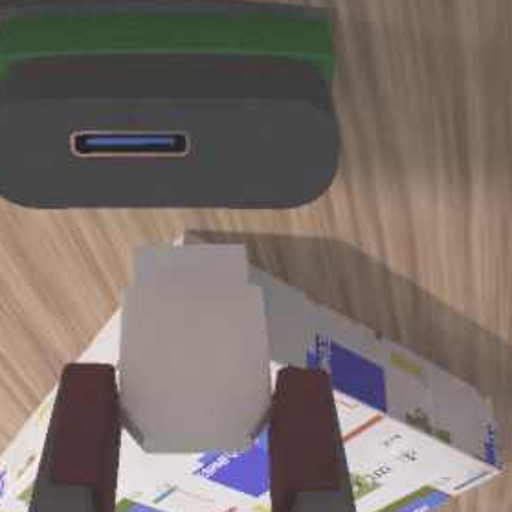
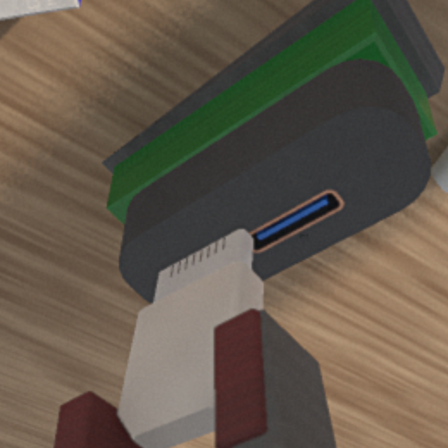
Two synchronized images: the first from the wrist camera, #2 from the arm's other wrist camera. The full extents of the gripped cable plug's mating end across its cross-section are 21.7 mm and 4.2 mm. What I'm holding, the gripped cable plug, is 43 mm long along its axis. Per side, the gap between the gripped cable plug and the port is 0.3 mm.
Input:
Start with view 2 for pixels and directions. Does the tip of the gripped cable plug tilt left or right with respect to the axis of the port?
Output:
Right

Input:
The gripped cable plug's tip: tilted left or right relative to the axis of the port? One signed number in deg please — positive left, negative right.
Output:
-3.0

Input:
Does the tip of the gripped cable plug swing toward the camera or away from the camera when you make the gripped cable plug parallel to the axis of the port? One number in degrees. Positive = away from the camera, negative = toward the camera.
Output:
-1.3

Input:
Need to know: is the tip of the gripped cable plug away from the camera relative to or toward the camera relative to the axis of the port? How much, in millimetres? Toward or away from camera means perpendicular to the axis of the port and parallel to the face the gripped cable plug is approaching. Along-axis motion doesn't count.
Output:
Toward, 4.9 mm

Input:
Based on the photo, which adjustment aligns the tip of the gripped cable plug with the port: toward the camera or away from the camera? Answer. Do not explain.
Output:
Away

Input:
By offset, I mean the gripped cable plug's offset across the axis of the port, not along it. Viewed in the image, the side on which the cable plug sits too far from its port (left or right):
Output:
Left

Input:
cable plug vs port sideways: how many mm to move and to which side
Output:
18.1 mm, right
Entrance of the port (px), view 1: (130, 143)
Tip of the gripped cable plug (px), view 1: (190, 251)
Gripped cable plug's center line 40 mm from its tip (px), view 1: (196, 429)
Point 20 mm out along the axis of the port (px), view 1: (123, 207)
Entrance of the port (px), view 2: (291, 222)
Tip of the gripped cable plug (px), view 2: (205, 257)
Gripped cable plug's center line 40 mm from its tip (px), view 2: (182, 416)
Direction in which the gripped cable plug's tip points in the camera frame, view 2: [0.11, -0.75, 0.65]
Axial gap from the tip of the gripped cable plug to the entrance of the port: 16.1 mm
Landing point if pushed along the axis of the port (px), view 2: (207, 206)
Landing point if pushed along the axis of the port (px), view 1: (190, 198)
